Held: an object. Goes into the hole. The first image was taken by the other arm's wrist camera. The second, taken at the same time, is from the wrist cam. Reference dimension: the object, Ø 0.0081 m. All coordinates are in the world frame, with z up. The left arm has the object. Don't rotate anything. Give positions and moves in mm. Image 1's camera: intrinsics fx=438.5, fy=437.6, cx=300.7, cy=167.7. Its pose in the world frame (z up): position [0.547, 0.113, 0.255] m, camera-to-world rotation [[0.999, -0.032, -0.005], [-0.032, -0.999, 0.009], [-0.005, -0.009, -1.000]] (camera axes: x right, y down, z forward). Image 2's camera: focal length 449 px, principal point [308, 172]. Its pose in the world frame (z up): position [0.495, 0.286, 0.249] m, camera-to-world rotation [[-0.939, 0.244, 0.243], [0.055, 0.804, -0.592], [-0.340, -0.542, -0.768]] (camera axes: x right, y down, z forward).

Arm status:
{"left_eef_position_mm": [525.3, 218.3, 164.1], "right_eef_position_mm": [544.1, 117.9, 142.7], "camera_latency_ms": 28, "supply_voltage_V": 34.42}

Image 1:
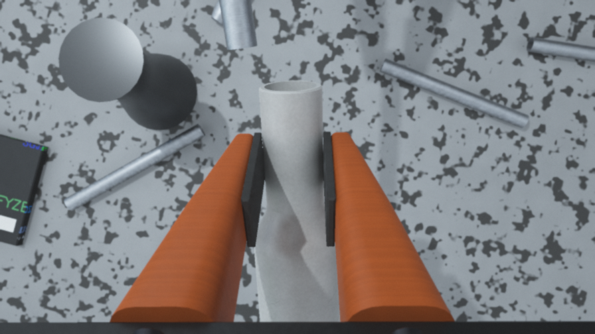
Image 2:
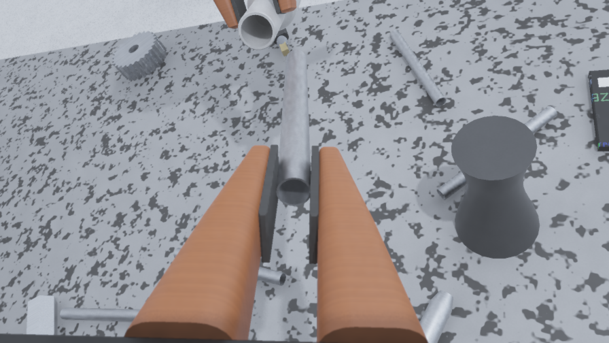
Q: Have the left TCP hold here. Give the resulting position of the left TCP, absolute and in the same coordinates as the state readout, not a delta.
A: [525.3, 218.3, 164.1]
